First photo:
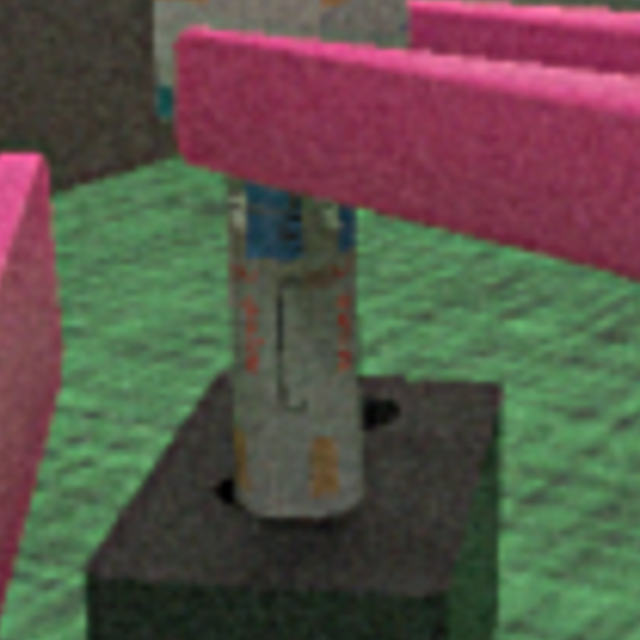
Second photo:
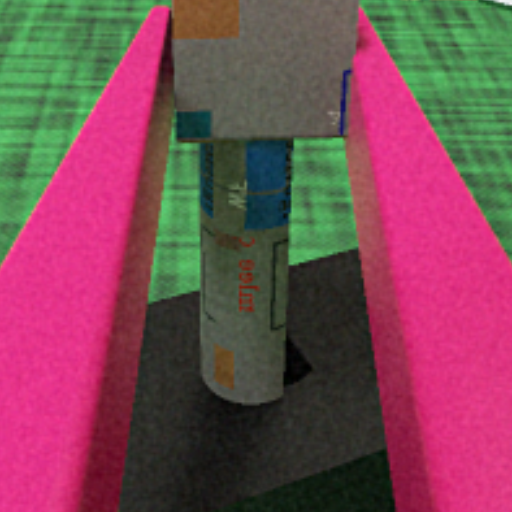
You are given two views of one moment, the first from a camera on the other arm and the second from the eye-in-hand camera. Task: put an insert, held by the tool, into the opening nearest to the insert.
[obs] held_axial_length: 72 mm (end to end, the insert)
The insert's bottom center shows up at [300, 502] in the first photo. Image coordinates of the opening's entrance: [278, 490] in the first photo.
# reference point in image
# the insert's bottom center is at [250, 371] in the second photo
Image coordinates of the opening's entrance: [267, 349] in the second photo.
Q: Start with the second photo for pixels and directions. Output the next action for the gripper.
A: Roll the insert 20° counterclockwise, as seen from its upper end. Move the insert 0.0027 m right and 0.0056 m away from the camera. Then slide it straight in.

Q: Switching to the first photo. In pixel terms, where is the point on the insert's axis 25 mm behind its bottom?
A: [294, 314]

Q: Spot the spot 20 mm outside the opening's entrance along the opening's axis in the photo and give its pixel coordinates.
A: [277, 342]

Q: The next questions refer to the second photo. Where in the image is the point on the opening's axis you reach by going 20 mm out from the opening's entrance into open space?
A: [274, 255]

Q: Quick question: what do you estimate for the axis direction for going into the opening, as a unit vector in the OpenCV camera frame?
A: [-0.05, 0.87, 0.48]

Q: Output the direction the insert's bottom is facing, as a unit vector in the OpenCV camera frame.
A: [-0.02, 0.88, 0.47]

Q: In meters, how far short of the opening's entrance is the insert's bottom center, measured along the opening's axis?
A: 0.0004 m

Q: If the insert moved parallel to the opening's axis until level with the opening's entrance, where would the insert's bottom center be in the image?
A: [250, 373]

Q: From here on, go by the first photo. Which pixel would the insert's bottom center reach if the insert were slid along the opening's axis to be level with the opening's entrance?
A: [300, 505]

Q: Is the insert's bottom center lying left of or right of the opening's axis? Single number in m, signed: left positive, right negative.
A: -0.0028
